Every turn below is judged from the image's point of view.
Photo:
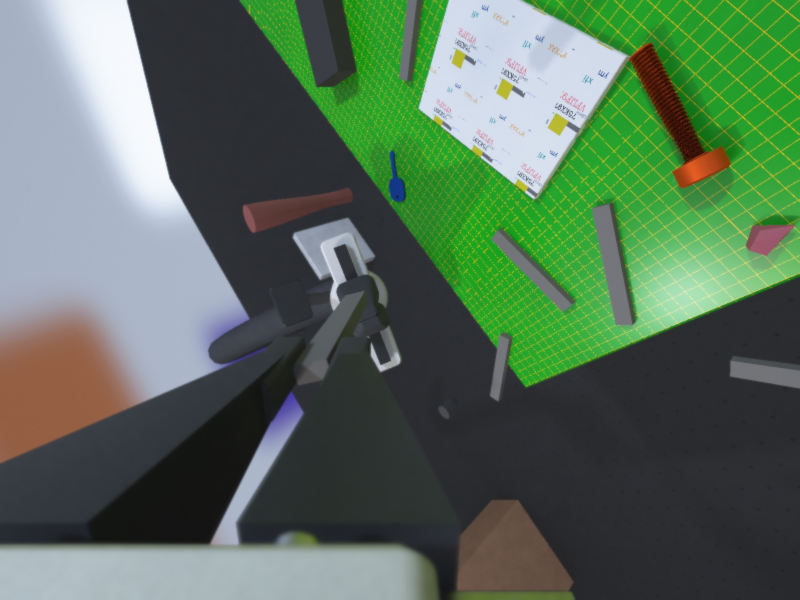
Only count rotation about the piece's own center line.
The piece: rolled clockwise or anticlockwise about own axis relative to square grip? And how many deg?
Anticlockwise, 14.3°
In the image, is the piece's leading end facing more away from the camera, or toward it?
Away
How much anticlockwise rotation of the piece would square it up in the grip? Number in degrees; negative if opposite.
-14.3
